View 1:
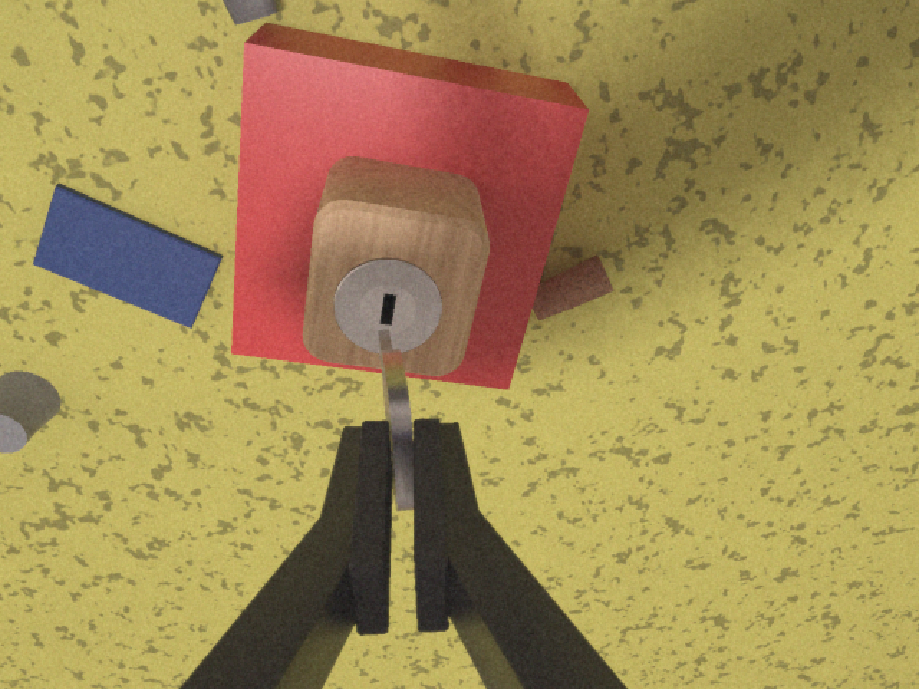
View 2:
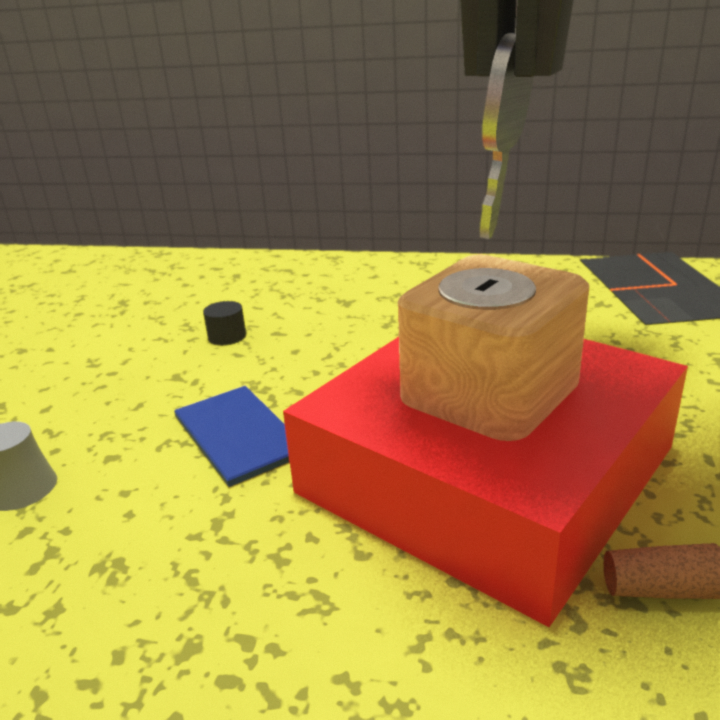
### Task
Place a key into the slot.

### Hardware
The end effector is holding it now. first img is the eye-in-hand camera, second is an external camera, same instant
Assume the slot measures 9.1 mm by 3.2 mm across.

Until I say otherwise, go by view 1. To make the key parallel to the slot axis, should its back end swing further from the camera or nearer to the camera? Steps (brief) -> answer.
Leading end at [383, 340]
50 mm back along its center line: [403, 465]
If it were straight, that would be at [375, 485]
The difference has a component of 19.7 px nearer to the camera
At about 4.18 px/mm, that's 19.7 / 4.18 = 4.7 mm
Its back end leans asin(4.7 / 50) = 5° that way, so its leading end points further from the camera
Answer: further
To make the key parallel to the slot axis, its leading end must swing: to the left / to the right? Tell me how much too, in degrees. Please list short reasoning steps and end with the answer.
Leading end at [383, 340]
50 mm back along its center line: [403, 465]
If it were straight, that would be at [375, 485]
The difference has a component of 27.5 px to the right
At about 5.58 px/mm, that's 27.5 / 5.58 = 4.9 mm
Its back end leans asin(4.9 / 50) = 6° that way, so its leading end points to the left
Answer: 6° right
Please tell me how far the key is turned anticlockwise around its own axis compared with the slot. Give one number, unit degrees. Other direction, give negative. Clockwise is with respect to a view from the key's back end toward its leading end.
+12
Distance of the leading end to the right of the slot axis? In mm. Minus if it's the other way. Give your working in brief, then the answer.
Leading end at [383, 340], slot at [388, 309]
Gap along the axis ≈ 14.6 mm
Pushed straight in, it lands at [385, 310]
Its miss has a component of 2.6 px to the left
Scale that way ≈ 3.93 px/mm
Offset = 2.6 / 3.93 = 0.7 mm
Answer: -0.7
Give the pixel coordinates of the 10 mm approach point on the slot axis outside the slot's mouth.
[386, 329]
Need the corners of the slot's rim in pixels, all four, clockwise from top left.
[384, 293], [396, 295], [391, 325], [379, 323]
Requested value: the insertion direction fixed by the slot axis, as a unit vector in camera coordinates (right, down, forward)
[-0.06, -0.53, 0.84]
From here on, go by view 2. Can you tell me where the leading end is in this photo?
[485, 237]
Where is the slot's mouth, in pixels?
[486, 285]
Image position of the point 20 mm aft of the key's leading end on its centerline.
[498, 164]
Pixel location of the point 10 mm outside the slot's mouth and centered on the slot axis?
[487, 252]
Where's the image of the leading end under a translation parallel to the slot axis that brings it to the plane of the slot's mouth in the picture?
[484, 285]
